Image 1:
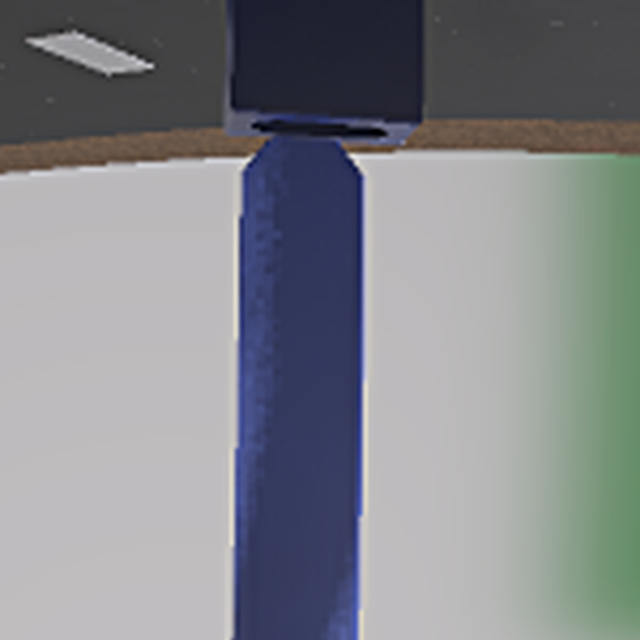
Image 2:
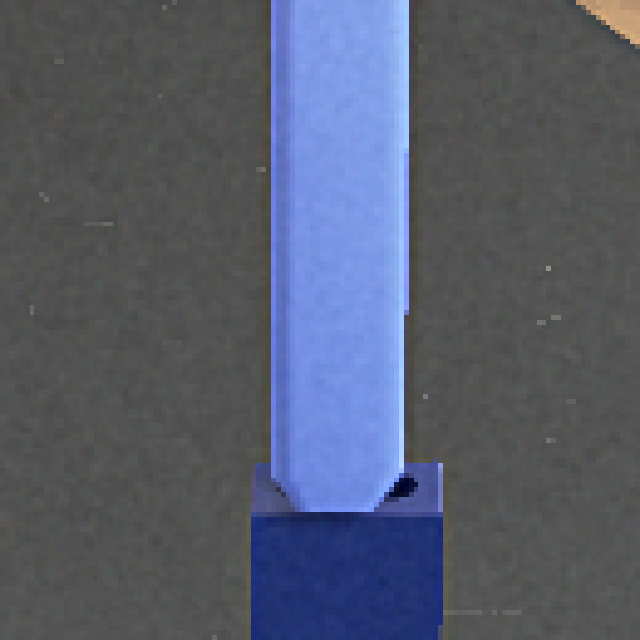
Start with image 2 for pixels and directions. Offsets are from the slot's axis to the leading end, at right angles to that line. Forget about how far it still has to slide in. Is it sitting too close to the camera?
Yes
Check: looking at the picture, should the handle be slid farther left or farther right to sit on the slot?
Farther right
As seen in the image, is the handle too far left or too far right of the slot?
Too far left
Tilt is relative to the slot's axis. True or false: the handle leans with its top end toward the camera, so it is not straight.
False
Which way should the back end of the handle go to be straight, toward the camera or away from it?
Toward the camera, by 8°.
